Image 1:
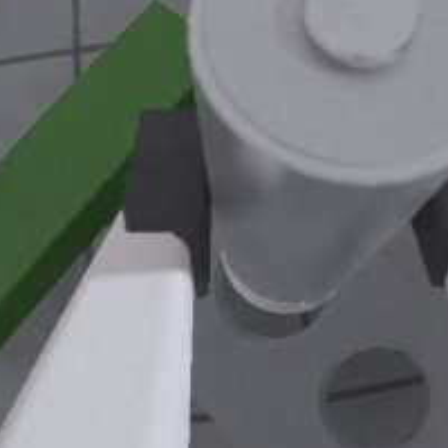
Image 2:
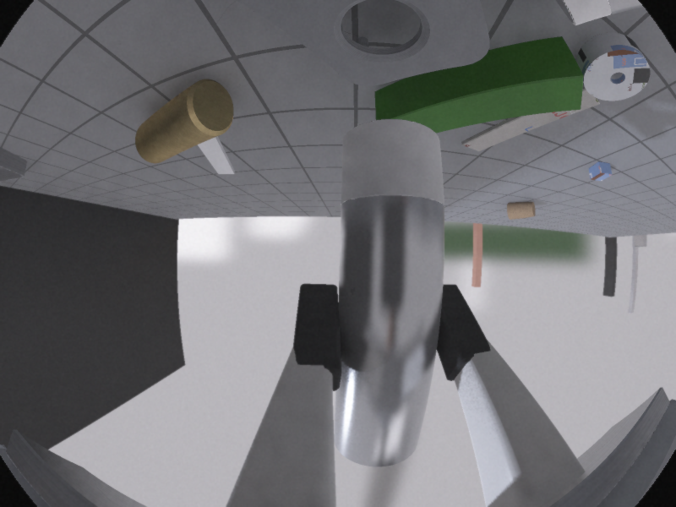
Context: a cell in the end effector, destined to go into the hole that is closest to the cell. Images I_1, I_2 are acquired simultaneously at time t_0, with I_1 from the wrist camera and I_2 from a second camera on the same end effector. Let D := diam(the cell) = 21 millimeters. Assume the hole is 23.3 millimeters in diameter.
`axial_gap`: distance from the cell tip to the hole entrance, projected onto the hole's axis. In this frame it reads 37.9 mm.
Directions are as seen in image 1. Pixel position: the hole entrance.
(275, 284)
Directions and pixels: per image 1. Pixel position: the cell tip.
(287, 249)
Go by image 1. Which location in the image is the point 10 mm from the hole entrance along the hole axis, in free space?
(278, 277)
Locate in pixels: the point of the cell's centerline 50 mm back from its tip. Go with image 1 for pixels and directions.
(322, 137)
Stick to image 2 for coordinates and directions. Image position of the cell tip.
(391, 142)
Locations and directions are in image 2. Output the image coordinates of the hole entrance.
(382, 32)
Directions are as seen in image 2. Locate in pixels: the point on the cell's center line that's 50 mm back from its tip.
(384, 373)
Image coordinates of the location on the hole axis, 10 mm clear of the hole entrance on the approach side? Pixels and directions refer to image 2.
(384, 54)
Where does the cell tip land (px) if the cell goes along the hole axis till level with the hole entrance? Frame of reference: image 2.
(382, 33)
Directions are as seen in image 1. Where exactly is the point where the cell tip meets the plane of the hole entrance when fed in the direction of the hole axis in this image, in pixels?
(275, 283)
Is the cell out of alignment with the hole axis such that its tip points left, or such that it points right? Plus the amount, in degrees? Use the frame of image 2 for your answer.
0 degrees
